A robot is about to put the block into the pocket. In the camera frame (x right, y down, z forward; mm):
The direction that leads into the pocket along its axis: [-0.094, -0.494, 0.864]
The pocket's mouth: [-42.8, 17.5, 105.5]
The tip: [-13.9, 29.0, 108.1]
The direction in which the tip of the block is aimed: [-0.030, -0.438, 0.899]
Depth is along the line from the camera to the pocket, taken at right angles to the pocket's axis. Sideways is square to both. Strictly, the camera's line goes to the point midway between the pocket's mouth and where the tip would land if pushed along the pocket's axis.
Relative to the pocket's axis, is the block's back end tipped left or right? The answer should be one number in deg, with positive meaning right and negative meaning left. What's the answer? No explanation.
-5

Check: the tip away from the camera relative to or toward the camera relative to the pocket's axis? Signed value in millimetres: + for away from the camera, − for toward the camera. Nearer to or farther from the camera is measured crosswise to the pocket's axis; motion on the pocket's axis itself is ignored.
+3.2

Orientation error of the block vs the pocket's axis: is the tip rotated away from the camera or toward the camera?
Away

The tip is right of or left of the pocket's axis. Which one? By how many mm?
Right, 30.5 mm
